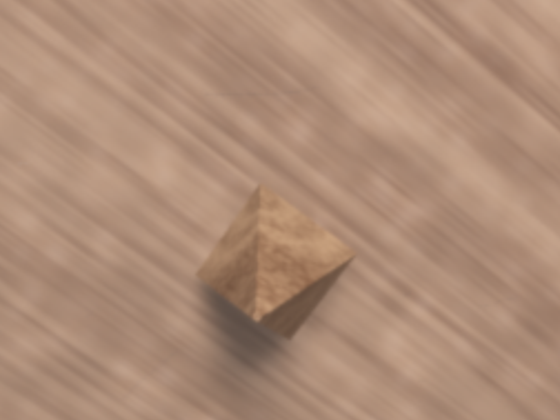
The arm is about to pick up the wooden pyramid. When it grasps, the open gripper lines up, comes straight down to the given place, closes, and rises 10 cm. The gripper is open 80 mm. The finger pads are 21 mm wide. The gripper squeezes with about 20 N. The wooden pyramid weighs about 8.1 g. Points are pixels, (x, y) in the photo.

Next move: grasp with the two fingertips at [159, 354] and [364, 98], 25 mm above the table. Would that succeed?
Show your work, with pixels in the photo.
Way in: clear.
The fingers overlap it by 15 mm from their tips.
Width at the pads: 11 mm
Once gripped, the pads press on it about 20° from head-on.
Weight: about 8.1 g
Center of mass: [271, 276], 3 mm horizontally from the middle of where it's gripped
The pads can hold that.
Answer: Yes
